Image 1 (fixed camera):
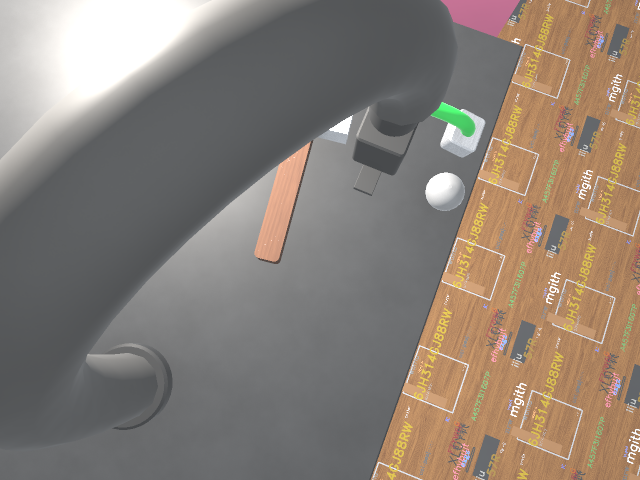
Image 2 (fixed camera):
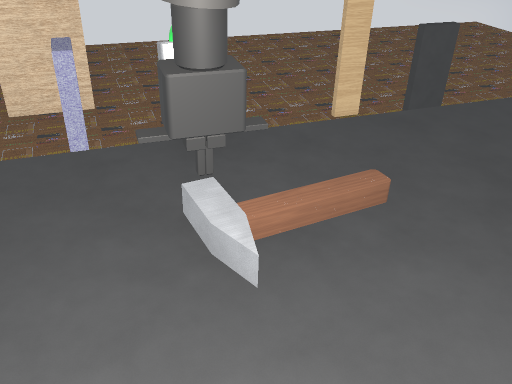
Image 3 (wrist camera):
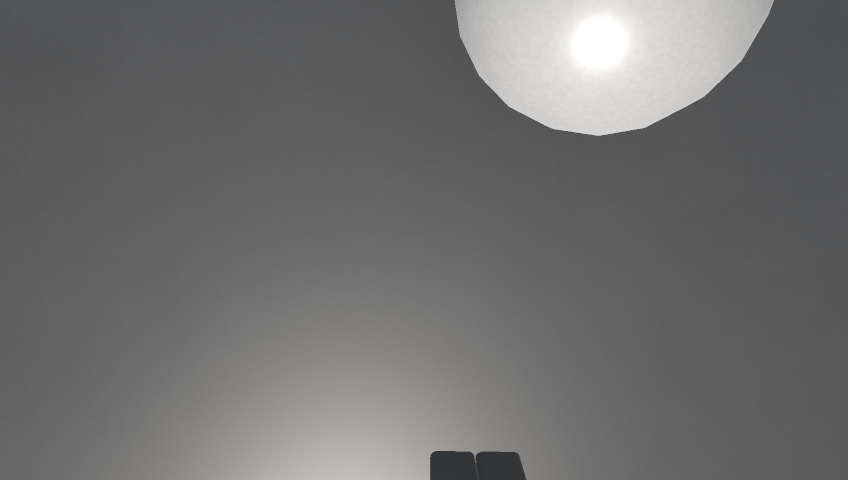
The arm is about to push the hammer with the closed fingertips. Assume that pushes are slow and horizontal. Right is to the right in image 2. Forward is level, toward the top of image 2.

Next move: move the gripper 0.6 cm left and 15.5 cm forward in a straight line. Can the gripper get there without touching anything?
No.
